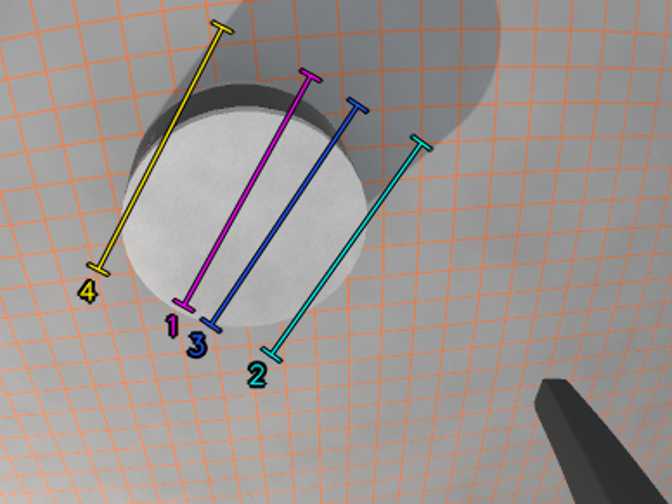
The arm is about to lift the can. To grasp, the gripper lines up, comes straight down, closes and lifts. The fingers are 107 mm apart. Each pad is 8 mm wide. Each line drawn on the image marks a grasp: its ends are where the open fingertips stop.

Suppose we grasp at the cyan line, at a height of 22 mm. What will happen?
A finger catches its edge, and pushes it aside.
